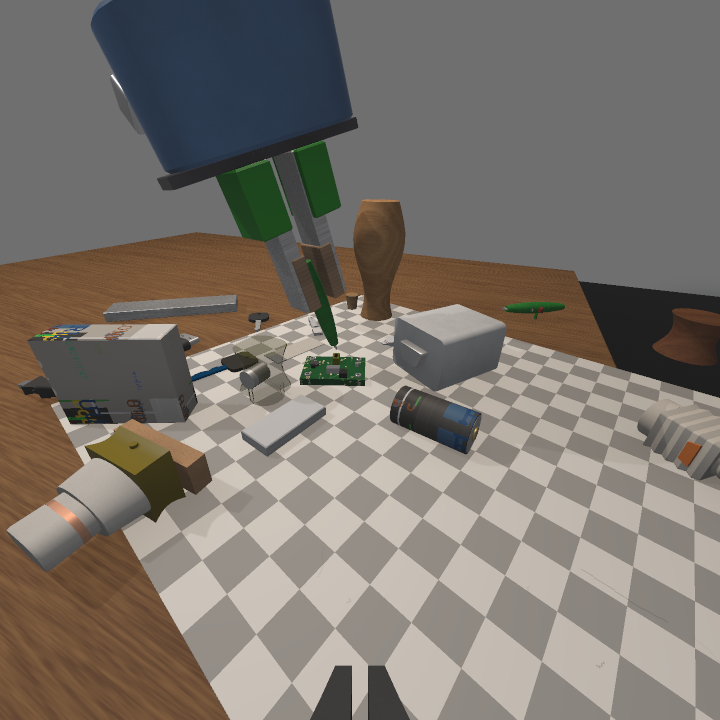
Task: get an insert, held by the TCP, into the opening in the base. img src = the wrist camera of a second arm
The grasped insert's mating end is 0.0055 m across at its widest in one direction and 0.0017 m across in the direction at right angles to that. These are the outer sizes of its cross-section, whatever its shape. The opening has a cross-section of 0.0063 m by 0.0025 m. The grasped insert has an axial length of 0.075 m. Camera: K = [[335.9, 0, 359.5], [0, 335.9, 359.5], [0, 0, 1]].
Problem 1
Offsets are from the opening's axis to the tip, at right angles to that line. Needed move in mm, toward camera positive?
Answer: -4 mm
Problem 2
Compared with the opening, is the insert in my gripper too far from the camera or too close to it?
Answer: It's too close to the camera.
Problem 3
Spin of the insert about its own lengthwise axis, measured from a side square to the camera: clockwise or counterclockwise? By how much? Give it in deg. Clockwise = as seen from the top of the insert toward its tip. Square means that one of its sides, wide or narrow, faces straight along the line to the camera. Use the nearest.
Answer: Unclear from this view: somewhere between 26 deg clockwise and 43 deg counterclockwise. I'd look again from closer, or from another side.
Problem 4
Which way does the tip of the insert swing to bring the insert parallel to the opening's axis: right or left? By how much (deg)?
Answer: 15 deg left
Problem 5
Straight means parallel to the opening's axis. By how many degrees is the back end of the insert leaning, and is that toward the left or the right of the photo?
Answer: 15°, toward the left.
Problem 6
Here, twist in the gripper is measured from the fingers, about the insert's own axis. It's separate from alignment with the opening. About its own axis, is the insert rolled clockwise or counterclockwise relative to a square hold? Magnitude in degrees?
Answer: Hard to tell from this view: somewhere between 31 deg clockwise and 37 deg counterclockwise. I'd look again from closer, or from another side.
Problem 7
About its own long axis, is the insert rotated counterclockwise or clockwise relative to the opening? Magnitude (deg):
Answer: Can't tell exactly from this view: somewhere between 13 deg counterclockwise and 81 deg counterclockwise. I'd look again from closer, or from another side.
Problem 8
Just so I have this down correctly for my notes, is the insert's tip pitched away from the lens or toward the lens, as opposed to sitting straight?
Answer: Away
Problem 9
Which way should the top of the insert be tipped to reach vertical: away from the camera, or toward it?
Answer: away
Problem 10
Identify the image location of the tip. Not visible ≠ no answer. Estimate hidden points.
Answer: [336, 348]
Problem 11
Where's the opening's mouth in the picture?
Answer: [336, 355]
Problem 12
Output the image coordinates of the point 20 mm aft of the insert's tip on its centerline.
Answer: [329, 328]
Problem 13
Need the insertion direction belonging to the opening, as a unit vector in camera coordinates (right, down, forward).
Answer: [-0.01, 0.87, 0.49]
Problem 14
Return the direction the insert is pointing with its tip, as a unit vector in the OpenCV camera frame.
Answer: [0.23, 0.77, 0.59]
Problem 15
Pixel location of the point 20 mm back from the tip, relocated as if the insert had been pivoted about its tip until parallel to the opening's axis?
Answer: [335, 326]
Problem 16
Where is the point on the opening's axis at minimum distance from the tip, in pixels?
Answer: [335, 346]
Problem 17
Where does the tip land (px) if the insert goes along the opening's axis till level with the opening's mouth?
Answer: [336, 357]
